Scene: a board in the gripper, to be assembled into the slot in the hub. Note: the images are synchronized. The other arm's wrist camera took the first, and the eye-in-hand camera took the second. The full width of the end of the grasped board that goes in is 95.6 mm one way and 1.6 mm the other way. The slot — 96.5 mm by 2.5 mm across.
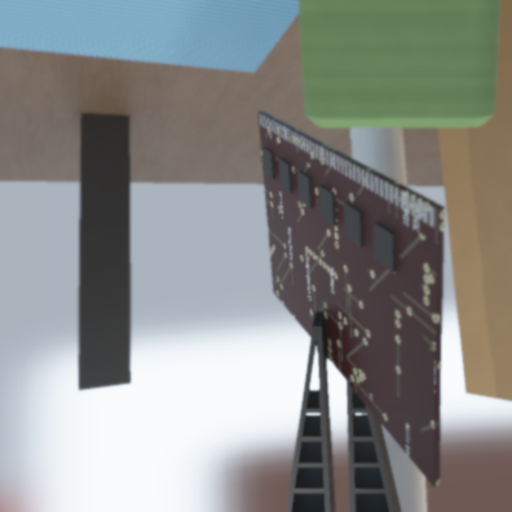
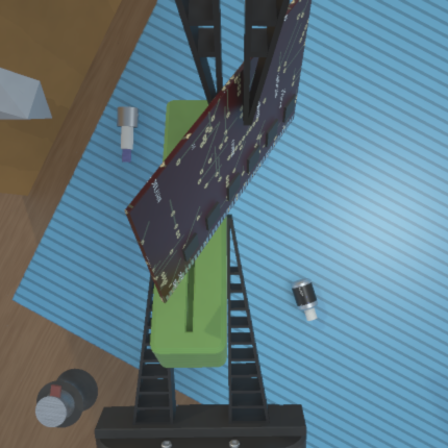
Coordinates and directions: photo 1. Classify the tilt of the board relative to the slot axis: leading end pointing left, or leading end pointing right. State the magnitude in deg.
0°
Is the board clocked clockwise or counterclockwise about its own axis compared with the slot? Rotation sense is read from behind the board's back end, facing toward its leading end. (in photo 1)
clockwise
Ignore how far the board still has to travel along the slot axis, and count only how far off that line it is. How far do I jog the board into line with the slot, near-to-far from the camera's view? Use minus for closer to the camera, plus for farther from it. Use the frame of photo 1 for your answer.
+1 mm
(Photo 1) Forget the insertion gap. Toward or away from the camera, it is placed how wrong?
Too much toward the camera
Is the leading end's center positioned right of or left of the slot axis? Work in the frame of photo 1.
left
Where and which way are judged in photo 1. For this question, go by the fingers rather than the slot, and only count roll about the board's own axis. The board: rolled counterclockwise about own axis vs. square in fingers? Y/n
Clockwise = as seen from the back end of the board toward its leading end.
no
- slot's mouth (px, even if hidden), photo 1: (397, 72)
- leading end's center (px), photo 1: (326, 145)
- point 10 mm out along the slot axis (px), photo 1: (397, 114)
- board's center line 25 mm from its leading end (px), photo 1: (330, 241)
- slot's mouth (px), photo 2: (192, 219)
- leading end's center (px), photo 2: (233, 201)
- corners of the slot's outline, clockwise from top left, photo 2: (193, 131), (198, 131), (192, 327), (186, 327)
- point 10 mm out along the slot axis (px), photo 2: (190, 207)
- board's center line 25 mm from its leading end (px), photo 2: (233, 162)
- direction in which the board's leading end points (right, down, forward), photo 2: [-0.01, 0.42, 0.91]
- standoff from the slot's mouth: 17 mm
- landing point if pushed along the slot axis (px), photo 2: (234, 223)
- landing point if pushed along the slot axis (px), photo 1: (322, 74)
